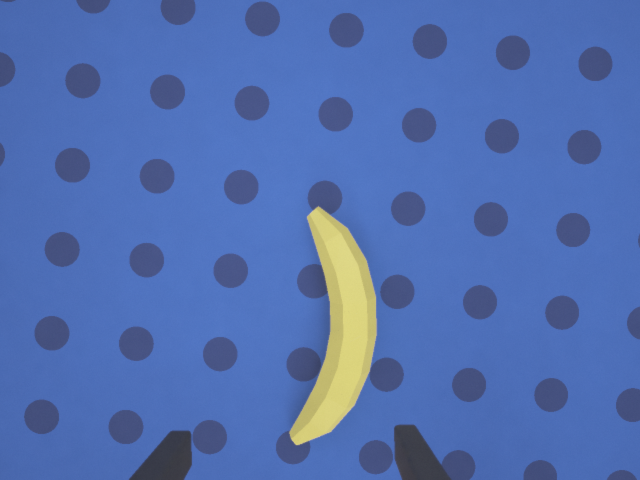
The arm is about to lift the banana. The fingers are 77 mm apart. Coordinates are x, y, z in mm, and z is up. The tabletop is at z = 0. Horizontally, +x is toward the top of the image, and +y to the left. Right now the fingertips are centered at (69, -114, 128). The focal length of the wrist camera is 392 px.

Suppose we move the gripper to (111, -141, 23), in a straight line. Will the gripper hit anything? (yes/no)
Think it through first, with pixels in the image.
Path of the gripper's tip: (293, 446) to (343, 295)
Height above the table: 128 mm to 23 mm
Nothing is in the way.
Answer: no
